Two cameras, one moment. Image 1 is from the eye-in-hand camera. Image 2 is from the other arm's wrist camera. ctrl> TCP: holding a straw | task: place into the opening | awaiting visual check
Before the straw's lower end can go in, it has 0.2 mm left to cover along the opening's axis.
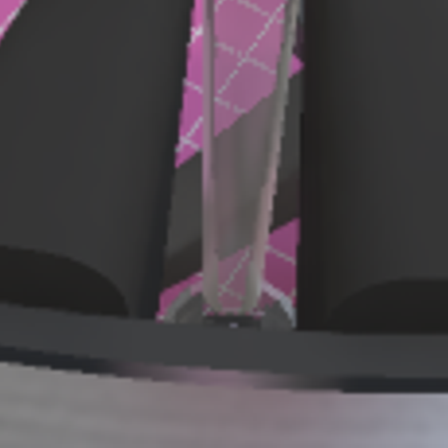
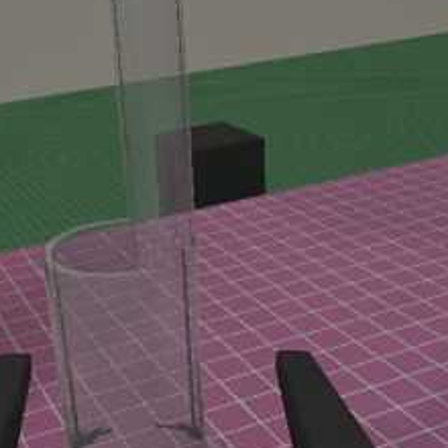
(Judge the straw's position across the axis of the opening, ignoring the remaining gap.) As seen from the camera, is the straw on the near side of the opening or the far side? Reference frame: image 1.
far
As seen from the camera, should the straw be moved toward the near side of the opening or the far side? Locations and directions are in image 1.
near
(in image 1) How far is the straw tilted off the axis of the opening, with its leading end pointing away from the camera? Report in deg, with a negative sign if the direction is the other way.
+0.2
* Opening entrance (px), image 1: x=232, y=337
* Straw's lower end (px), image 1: x=231, y=290
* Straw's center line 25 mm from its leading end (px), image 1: x=235, y=236
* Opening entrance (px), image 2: x=117, y=245
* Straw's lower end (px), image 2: x=164, y=254
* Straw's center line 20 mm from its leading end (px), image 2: x=152, y=98
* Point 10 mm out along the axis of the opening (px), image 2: x=110, y=173
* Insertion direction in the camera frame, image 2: [0.08, 0.92, 0.40]
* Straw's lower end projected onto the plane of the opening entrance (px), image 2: x=164, y=255
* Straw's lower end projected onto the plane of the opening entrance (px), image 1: x=231, y=290
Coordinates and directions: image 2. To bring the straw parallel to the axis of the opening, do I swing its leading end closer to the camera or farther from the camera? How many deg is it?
0.3° farther
